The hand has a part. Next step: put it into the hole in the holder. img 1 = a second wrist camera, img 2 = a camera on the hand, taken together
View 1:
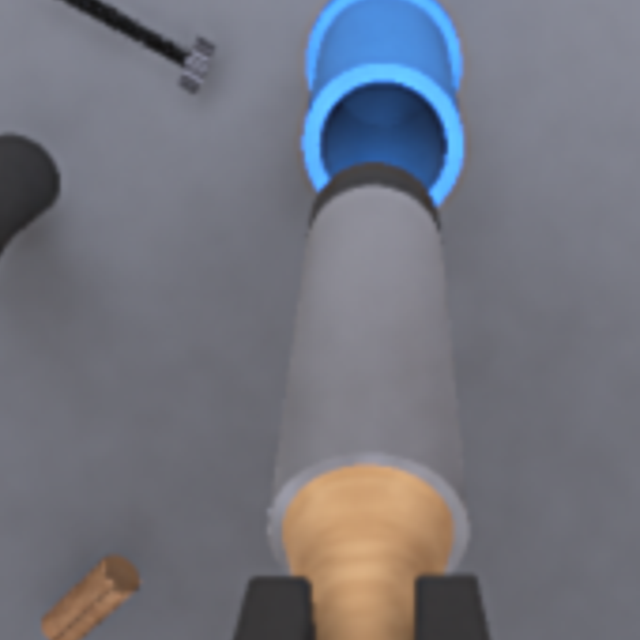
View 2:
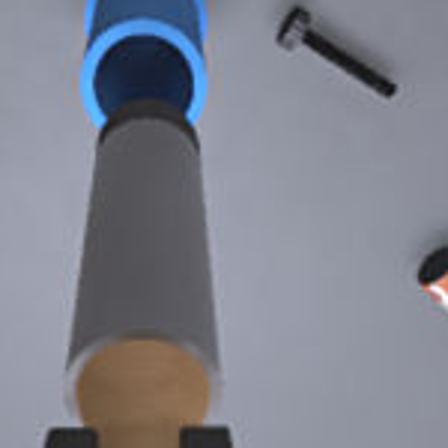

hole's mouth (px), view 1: (383, 148)
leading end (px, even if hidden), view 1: (374, 224)
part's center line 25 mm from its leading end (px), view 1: (373, 310)
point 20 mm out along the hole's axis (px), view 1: (383, 197)
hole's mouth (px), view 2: (144, 87)
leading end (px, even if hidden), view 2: (148, 148)
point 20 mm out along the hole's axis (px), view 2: (142, 126)
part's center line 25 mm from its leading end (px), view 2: (146, 216)
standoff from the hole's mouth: 29.3 mm
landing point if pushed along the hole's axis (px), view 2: (149, 87)
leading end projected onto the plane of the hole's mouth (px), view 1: (376, 148)

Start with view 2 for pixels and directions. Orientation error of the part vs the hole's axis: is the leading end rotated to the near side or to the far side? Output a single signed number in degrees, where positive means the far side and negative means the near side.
0.0

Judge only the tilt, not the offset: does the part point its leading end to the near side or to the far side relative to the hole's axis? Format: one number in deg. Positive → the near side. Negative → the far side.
0.0

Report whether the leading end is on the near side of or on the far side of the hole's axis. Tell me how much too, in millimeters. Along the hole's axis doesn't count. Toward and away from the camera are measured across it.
0.0 mm

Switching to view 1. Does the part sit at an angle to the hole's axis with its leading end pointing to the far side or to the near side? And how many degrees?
0.0°

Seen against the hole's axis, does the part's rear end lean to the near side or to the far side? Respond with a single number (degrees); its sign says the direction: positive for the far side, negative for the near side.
0.0
